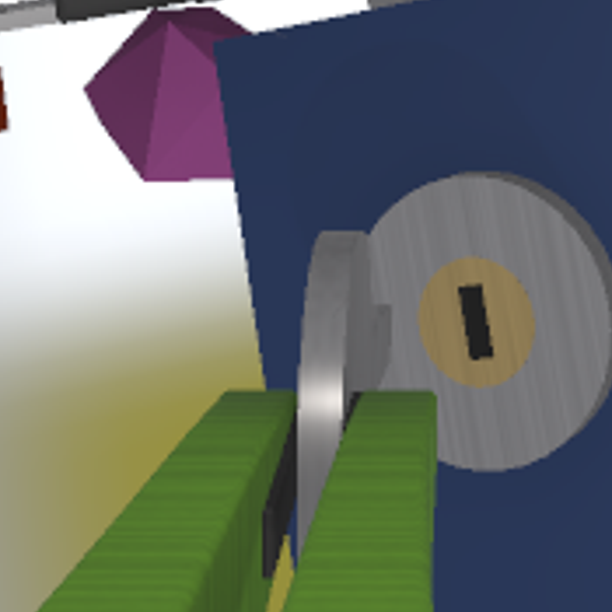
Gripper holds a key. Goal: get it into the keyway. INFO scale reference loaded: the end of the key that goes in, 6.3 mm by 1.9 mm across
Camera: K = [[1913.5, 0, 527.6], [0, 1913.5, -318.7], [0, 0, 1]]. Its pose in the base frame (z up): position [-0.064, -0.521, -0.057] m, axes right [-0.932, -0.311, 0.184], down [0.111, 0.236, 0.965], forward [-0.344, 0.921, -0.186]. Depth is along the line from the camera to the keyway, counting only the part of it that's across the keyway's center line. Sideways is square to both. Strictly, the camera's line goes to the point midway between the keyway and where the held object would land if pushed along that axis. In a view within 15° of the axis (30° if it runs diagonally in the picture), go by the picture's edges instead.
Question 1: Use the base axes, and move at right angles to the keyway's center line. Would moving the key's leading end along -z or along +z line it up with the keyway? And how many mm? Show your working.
Move toward the bottom of the picture ≈ 3.9 mm, along [-0.21, -0.17, 0.96]
Move to the far side ≈ -2.8 mm, along [0.74, 0.61, 0.27]
z: 3.9 × 0.96 + -2.8 × 0.27 = 3.0 mm
=> 3.0 mm +z

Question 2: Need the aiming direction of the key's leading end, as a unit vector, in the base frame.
[-0.32, 0.95, -0.02]

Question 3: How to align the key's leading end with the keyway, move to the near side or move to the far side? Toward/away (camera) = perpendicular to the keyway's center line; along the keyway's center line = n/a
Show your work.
Leading end at [382, 320], keyway at [475, 321]
Gap along the axis ≈ 12.4 mm
Pushed straight in, it lands at [435, 295]
Its miss has a component of 26.2 px to the far side
Scale that way ≈ 9.37 px/mm
Offset = 26.2 / 9.37 = 2.8 mm
=> Near side

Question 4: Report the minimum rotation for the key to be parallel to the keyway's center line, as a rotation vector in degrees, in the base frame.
[1, 1, 21]

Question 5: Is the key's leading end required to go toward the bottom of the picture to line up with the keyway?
Yes

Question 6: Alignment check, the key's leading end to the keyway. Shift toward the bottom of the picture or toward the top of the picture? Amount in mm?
3.9 mm down

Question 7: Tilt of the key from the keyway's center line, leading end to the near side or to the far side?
Far side

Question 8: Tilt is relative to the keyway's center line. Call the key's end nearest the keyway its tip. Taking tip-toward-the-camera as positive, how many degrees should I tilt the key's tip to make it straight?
20 degrees

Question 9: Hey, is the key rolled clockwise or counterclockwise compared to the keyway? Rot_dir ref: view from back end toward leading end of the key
Clockwise

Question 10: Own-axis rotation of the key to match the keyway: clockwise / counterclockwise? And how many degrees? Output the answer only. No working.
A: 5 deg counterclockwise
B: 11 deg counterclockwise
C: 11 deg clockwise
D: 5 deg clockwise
B
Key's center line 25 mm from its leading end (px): [358, 369]
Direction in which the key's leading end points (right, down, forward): [0.00, 0.17, 0.98]
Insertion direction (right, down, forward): [0.36, 0.11, 0.93]
